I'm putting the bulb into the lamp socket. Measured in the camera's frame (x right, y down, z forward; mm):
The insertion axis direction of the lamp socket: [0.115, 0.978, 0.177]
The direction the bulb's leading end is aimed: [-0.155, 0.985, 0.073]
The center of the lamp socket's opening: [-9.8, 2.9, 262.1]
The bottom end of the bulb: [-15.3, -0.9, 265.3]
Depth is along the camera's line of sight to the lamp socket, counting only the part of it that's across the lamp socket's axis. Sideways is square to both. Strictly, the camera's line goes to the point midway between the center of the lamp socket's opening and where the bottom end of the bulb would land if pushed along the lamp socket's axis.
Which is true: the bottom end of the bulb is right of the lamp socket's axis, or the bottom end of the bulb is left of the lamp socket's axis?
left

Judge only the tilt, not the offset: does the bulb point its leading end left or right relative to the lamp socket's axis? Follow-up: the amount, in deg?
16 deg left

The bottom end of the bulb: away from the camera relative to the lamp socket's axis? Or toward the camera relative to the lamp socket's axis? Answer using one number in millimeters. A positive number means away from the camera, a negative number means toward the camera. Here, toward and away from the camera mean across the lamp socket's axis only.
4.2

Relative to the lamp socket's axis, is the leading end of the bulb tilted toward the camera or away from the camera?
toward
